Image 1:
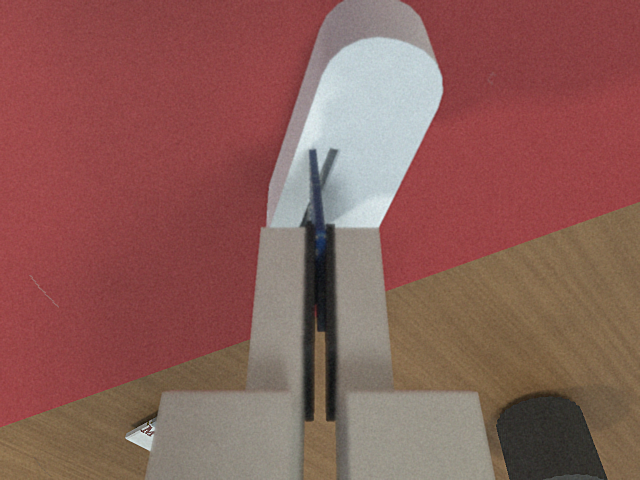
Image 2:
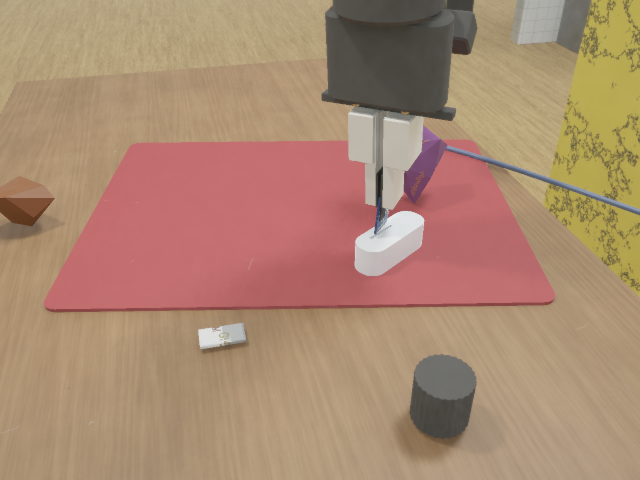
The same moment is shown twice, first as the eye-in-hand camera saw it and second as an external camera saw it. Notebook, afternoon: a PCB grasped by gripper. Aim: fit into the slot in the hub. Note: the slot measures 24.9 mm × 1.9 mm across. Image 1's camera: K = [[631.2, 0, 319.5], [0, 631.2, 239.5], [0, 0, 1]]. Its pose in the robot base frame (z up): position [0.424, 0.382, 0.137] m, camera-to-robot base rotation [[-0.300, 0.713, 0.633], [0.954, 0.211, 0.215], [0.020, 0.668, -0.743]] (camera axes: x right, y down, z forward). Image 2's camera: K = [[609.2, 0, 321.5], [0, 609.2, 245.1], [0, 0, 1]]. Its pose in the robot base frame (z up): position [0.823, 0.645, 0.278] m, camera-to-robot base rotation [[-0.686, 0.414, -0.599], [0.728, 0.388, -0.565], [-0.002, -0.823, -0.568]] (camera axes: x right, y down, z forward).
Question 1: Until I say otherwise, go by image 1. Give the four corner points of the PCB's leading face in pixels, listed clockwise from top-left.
[308, 148], [316, 148], [317, 241], [310, 241]
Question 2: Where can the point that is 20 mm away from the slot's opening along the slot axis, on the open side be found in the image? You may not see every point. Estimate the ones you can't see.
[318, 253]
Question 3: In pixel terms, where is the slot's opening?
[317, 193]
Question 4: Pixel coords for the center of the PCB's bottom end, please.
[313, 197]
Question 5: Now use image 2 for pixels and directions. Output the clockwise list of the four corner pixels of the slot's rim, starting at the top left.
[369, 237], [390, 224], [392, 225], [371, 238]
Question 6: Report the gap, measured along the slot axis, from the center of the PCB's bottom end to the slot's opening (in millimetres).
2.5 mm
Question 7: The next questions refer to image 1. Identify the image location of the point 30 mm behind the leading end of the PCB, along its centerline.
[320, 282]
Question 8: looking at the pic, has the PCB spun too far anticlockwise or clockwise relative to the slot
anticlockwise
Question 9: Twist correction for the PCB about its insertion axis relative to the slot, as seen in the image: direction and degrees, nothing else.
clockwise 17.5°
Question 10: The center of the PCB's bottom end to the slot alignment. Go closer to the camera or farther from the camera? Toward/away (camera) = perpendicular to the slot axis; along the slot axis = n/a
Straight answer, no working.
Farther
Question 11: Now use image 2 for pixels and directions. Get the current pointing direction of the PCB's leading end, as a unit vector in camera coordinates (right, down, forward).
[-0.08, 0.86, 0.50]
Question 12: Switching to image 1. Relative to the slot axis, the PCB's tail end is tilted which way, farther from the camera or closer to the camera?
Closer
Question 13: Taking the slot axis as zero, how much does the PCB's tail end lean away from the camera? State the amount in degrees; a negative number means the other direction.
-6.0
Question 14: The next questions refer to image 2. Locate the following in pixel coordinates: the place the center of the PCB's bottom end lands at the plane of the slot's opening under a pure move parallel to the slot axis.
[380, 230]
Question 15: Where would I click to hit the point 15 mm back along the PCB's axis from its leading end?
[383, 210]
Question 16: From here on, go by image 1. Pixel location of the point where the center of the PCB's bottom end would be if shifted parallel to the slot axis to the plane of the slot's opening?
[313, 190]
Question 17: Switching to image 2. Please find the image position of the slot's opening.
[381, 231]
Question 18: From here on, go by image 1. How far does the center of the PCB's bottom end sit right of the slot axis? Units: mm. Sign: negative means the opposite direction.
-0.9
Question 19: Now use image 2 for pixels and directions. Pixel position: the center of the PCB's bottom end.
[380, 227]
